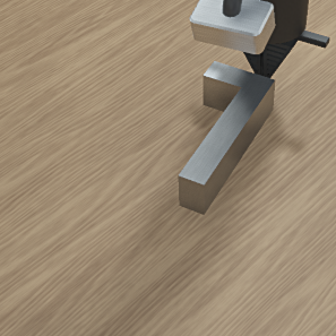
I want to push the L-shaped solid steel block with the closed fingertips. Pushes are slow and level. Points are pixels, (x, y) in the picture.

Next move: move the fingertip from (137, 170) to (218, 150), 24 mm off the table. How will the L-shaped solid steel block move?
It slides, and turns counterclockwise by about 15° (seen from above).
